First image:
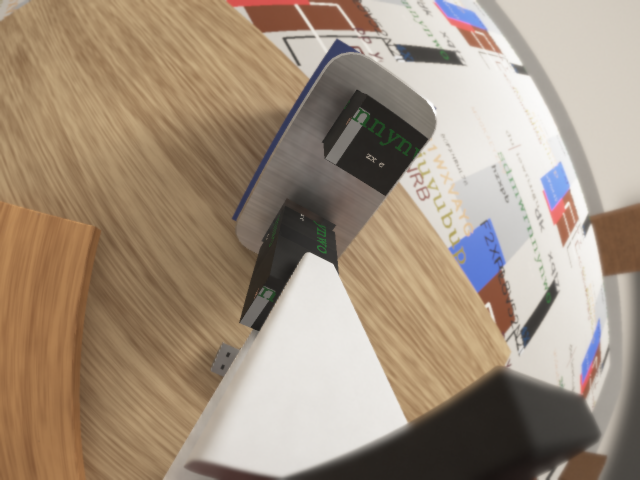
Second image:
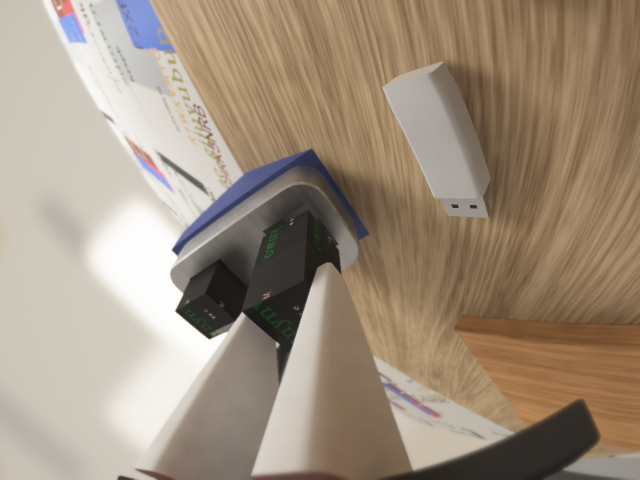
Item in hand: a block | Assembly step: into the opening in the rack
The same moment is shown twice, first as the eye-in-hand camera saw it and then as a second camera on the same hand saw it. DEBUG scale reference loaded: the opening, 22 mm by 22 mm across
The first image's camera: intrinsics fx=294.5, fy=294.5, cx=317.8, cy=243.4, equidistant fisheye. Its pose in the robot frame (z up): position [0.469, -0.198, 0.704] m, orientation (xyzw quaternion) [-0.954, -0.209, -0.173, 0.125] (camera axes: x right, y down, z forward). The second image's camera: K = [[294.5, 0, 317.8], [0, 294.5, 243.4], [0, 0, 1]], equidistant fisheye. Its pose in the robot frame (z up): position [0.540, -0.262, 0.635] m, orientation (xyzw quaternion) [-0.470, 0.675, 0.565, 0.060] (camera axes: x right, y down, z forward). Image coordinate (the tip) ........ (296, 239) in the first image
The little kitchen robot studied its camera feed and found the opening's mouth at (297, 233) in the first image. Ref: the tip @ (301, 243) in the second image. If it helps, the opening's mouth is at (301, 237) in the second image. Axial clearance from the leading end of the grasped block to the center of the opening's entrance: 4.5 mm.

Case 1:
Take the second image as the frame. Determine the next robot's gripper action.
It's lined up and straight, so guide it straight in.
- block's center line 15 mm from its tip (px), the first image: (293, 262)
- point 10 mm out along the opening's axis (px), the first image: (296, 246)
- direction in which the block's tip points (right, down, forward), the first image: [0.00, -0.54, 0.84]
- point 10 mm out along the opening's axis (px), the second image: (299, 251)
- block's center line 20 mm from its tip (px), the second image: (298, 275)
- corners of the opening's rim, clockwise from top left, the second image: (262, 231), (308, 202), (338, 244), (294, 268)
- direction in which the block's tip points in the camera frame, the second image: [0.00, -0.54, 0.84]
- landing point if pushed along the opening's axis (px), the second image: (301, 237)
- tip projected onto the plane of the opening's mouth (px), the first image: (297, 233)
